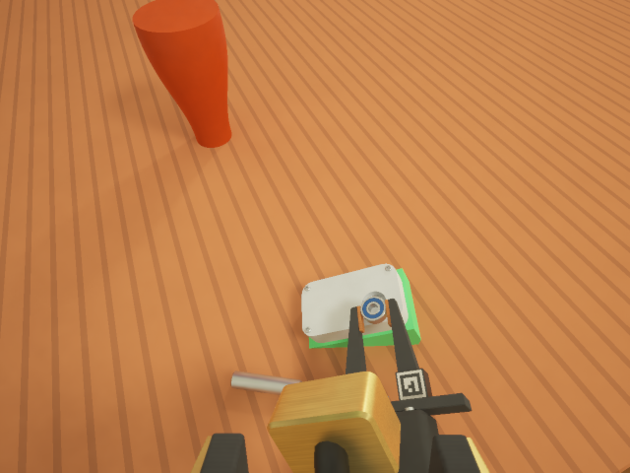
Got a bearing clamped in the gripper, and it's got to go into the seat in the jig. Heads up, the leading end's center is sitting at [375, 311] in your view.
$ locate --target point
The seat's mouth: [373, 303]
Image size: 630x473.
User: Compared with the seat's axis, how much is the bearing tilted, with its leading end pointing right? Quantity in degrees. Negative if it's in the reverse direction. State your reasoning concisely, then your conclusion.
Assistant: Leading end at [375, 311]
10 mm back along its center line: [371, 306]
If it were straight, that would be at [371, 306]
The difference has a component of 0.5 px right
At about 1.42 px/mm, that's 0.5 / 1.42 = 0.4 mm
Its rear end leans asin(0.4 / 10) = 2° that way, so its leading end points left
=> -2
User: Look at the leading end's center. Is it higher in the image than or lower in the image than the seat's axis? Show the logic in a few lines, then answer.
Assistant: Leading end at [375, 311], seat at [373, 303]
Gap along the axis ≈ 9.8 mm
Pushed straight in, it lands at [379, 316]
Its miss has a component of 14.5 px down in the image
Scale that way ≈ 1.26 px/mm
Offset = 14.5 / 1.26 = 11.5 mm
=> Lower
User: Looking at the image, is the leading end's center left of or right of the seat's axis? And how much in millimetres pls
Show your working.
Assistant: Leading end at [375, 311], seat at [373, 303]
Gap along the axis ≈ 9.8 mm
Pushed straight in, it lands at [379, 316]
Its miss has a component of 4.0 px right
Scale that way ≈ 1.33 px/mm
Offset = 4.0 / 1.33 = 3.0 mm
=> Right, 3.0 mm
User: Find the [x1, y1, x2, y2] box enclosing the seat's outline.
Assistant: [361, 291, 386, 315]
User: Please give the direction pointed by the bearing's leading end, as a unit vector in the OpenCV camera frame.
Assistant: [0.38, 0.54, 0.75]
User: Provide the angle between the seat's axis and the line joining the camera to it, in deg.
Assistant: 29 deg
